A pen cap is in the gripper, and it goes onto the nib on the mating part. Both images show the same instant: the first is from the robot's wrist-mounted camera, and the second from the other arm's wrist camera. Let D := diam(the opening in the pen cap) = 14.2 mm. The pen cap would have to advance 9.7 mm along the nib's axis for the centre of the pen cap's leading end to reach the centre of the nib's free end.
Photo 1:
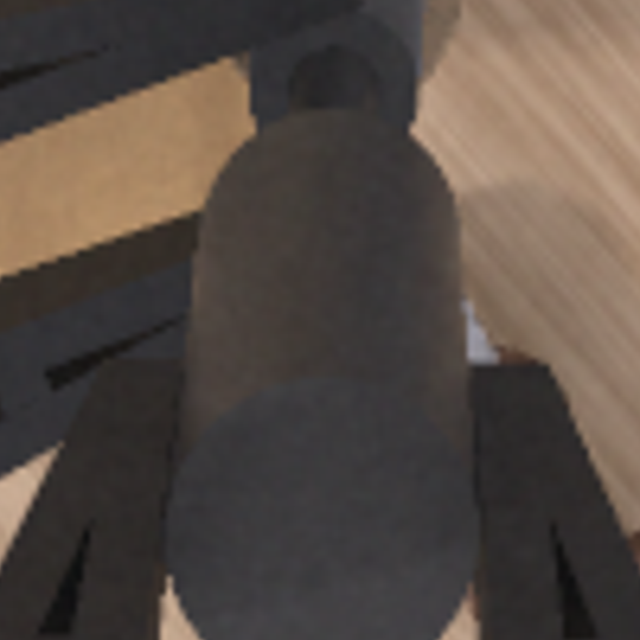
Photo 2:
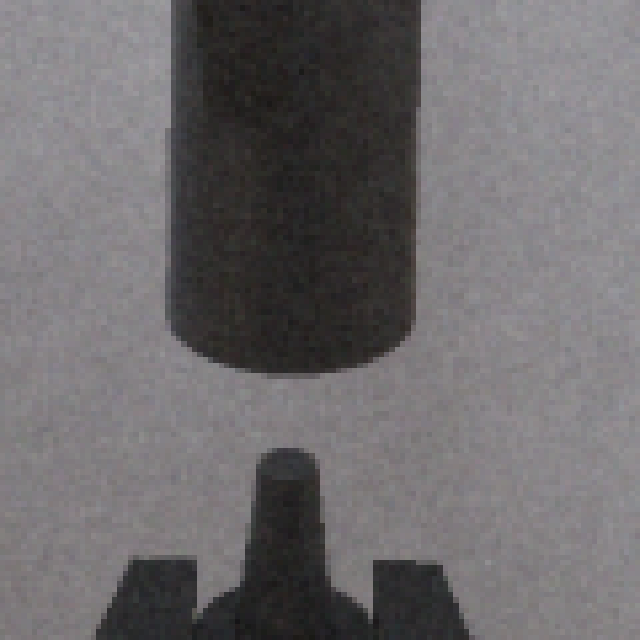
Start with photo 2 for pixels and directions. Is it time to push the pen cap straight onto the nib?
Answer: Yes. It's lined up and straight, so push it straight on.
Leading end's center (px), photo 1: [330, 237]
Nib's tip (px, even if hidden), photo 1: [332, 166]
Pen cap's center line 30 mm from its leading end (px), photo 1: [322, 513]
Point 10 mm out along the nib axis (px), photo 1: [330, 239]
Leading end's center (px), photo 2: [290, 316]
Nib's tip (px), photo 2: [287, 463]
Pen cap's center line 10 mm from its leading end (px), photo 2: [293, 164]
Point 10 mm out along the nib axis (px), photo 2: [290, 312]
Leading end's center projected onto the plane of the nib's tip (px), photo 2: [287, 463]
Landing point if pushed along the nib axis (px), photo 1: [332, 166]
